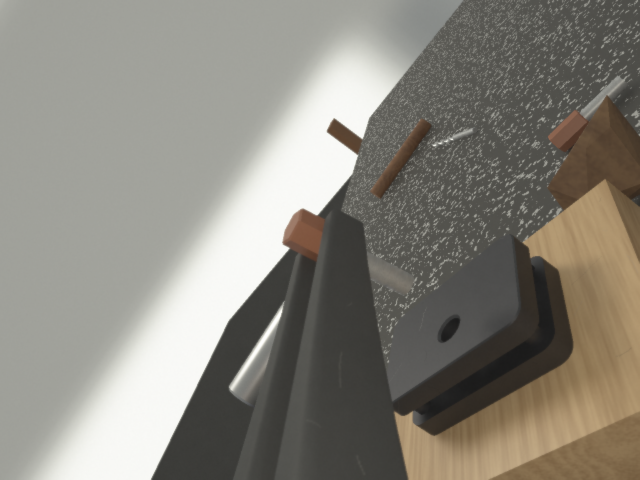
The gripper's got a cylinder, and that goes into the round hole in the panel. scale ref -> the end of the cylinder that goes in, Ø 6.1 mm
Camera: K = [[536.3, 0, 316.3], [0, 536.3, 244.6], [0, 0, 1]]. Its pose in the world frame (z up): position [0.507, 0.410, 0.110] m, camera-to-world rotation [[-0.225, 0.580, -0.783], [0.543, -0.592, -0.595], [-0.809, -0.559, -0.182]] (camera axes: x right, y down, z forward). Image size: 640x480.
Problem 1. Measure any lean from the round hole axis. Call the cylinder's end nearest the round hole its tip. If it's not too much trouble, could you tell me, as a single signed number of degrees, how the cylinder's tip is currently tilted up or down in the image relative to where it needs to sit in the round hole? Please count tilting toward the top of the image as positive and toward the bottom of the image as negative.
+7.2°
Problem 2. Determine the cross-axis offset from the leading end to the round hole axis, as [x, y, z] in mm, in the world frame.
[0.1, -3.8, 0.0]
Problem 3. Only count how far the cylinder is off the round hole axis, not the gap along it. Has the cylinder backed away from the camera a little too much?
No
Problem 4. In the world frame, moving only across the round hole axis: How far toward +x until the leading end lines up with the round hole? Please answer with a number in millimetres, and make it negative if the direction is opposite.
0
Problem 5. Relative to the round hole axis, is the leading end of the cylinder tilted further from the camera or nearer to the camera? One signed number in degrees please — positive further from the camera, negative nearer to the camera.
6.2
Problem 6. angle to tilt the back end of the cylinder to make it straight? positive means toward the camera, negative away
-6.2°
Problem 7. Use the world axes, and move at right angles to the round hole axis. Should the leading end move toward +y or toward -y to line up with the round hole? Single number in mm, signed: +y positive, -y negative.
-4
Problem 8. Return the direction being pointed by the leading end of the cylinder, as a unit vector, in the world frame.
[-0.16, 0.04, -0.99]
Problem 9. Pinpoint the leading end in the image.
[406, 285]
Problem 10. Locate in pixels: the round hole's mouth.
[448, 328]
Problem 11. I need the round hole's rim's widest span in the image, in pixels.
28
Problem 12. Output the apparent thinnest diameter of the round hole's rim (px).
13
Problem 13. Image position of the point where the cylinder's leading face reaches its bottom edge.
[401, 295]
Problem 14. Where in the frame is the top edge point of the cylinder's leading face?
[412, 275]
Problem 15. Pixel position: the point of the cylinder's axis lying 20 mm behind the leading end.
[344, 252]
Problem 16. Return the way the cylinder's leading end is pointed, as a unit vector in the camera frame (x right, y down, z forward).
[0.85, 0.44, 0.28]
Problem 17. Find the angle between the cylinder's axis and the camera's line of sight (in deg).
63.2
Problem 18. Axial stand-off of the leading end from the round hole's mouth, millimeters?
18 mm
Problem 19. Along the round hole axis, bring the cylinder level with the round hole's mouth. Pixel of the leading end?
[458, 321]
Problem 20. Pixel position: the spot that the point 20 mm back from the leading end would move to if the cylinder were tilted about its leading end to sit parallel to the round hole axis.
[347, 243]
